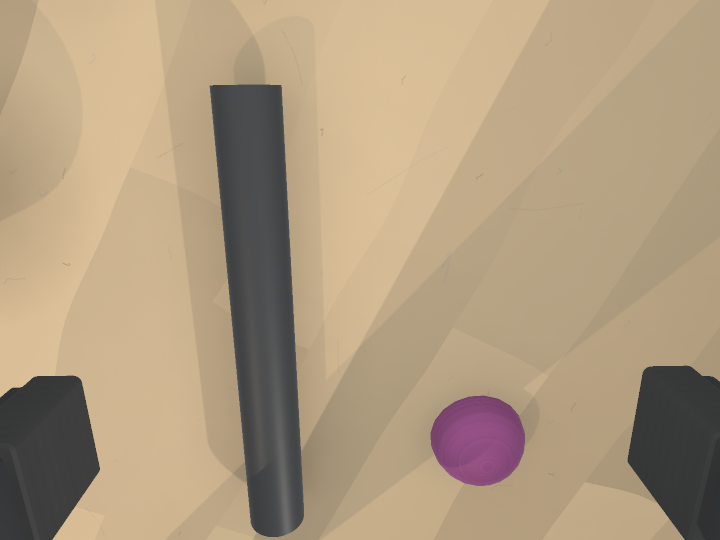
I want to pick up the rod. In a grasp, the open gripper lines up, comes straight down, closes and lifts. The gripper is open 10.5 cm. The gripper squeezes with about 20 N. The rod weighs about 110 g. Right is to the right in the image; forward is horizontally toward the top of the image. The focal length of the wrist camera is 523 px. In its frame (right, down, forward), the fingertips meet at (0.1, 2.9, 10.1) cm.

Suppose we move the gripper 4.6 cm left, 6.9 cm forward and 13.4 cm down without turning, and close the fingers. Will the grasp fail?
No.
